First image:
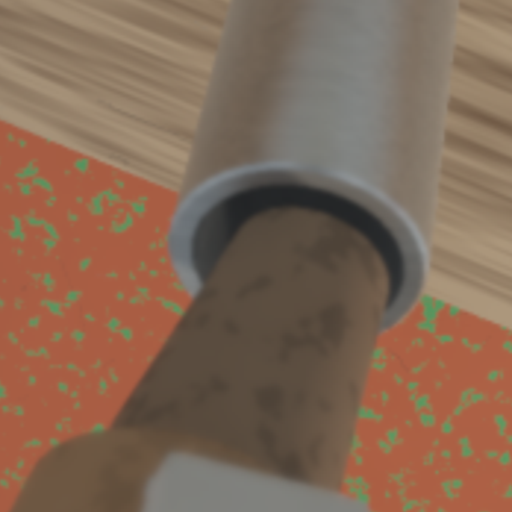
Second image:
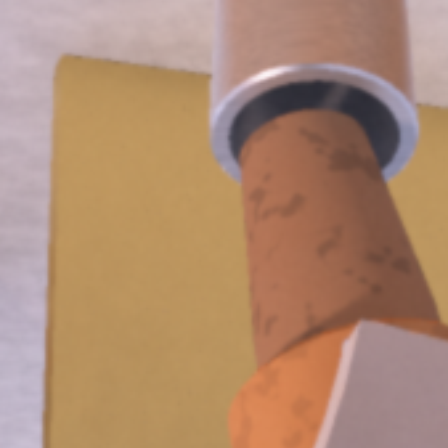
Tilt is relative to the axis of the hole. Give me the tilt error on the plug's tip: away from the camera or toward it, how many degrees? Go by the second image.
Toward the camera, 2°
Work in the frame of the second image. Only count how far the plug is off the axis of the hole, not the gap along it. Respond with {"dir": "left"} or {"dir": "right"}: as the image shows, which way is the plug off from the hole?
{"dir": "left"}
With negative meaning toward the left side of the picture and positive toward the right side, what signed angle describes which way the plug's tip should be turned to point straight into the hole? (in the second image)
+10°
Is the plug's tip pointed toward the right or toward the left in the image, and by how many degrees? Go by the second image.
Toward the left, 10°
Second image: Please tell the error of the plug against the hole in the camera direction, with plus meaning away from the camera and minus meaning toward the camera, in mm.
+0.6 mm
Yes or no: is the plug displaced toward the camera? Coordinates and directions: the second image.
No
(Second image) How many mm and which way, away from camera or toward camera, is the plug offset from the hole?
0.6 mm away from the camera.
